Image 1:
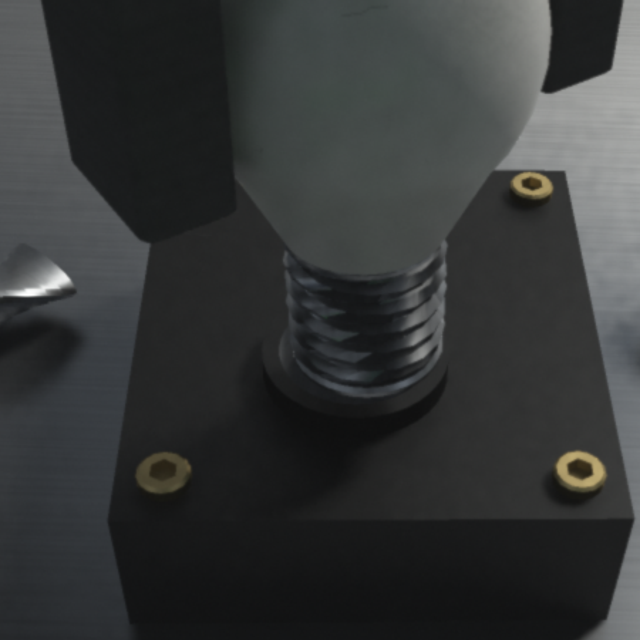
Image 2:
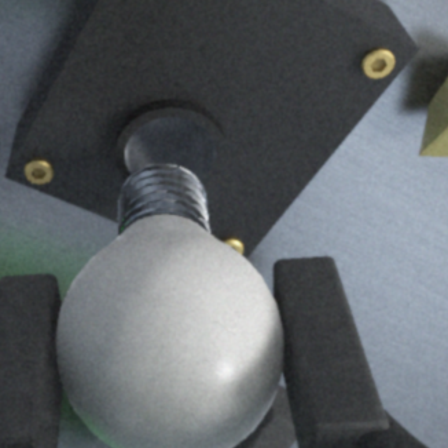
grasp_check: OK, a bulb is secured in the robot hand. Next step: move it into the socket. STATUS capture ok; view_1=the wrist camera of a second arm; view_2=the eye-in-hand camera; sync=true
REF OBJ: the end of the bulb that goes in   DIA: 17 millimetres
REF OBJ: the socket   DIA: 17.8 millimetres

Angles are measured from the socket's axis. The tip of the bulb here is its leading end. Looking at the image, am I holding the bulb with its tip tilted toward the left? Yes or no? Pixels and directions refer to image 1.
No

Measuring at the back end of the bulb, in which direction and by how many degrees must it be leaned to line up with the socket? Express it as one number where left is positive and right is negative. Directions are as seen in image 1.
-2°

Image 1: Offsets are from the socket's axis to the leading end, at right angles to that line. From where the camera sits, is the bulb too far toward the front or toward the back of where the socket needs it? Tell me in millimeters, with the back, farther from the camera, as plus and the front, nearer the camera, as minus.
-5.9 mm

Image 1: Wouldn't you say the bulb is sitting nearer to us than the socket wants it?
Yes

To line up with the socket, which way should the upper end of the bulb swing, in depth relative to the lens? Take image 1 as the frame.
Toward the lens

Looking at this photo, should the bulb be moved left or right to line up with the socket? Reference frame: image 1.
It should be moved left.

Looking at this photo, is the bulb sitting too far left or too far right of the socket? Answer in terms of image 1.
It's sitting too far right.

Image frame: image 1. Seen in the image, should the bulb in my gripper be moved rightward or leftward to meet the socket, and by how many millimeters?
Leftward, 1.3 mm
